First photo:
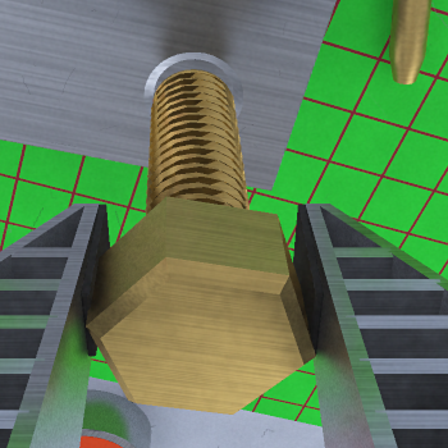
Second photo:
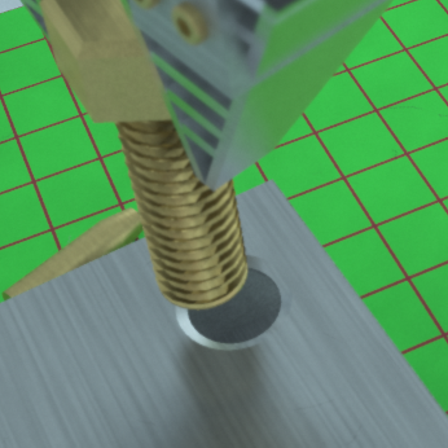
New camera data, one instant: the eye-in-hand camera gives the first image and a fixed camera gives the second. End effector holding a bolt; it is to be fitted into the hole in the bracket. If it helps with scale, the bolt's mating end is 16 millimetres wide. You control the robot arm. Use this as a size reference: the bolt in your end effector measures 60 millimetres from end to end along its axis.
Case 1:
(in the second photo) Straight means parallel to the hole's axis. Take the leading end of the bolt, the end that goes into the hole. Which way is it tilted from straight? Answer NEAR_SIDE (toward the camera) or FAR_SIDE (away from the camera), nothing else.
NEAR_SIDE

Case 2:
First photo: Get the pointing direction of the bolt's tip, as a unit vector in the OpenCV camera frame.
[-0.03, -0.54, 0.84]

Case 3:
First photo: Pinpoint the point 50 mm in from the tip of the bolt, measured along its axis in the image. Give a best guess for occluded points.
[201, 290]

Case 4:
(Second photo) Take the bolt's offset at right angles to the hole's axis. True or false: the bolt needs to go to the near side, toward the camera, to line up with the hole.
False

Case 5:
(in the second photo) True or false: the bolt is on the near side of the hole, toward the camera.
True

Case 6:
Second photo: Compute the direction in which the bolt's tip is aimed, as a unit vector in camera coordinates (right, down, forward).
[0.06, 0.73, 0.68]

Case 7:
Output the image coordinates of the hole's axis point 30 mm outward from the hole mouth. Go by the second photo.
[212, 189]

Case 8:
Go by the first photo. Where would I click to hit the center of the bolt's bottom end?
[192, 104]

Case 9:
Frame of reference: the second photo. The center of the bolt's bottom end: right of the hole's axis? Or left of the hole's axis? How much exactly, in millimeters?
Left, 4 mm

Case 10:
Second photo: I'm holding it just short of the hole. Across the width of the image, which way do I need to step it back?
To the right.

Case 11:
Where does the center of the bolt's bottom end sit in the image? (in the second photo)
[202, 275]

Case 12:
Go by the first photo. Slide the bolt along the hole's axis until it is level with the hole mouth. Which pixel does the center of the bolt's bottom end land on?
[193, 76]

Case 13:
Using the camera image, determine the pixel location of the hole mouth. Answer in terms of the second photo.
[233, 300]

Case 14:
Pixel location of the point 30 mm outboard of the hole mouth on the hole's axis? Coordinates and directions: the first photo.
[192, 178]

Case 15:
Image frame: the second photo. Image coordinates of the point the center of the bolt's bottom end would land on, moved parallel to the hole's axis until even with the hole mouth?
[212, 317]

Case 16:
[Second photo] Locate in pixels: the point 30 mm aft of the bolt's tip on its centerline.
[175, 148]

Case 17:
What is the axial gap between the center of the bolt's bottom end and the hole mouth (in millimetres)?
12 mm

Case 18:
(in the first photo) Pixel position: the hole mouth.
[193, 97]

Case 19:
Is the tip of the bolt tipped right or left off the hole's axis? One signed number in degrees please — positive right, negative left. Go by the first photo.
-2

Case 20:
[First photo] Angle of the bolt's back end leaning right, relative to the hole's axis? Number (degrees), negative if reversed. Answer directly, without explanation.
2
